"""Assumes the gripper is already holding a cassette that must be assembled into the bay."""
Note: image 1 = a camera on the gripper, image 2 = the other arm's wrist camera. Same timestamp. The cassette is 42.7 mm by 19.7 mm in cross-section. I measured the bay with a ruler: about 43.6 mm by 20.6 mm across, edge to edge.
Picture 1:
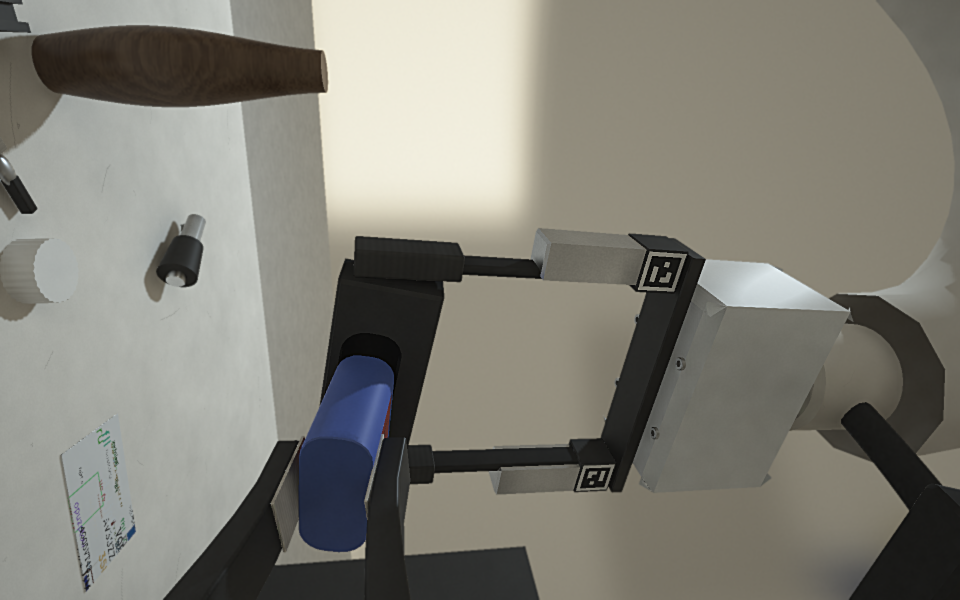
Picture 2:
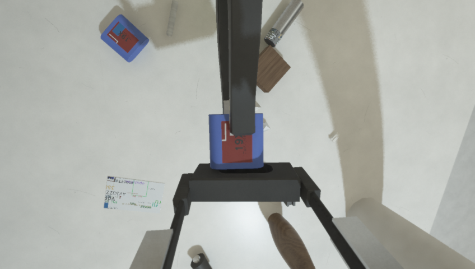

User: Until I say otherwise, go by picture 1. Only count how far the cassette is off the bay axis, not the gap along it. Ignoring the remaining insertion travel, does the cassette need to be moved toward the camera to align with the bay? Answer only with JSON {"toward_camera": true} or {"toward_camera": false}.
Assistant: {"toward_camera": true}
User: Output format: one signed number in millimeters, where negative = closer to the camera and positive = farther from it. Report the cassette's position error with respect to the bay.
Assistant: 7.0
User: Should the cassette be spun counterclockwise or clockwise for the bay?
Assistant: Clockwise
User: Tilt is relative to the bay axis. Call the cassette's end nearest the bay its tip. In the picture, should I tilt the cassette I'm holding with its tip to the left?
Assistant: Yes
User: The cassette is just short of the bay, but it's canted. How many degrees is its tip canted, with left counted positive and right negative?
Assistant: -5°
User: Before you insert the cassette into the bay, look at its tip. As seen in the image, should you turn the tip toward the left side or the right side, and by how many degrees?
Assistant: The left side, 5 degrees
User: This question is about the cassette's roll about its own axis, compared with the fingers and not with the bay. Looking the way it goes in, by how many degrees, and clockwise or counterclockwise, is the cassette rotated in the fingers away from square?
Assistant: It's rotated 10° clockwise away from square.
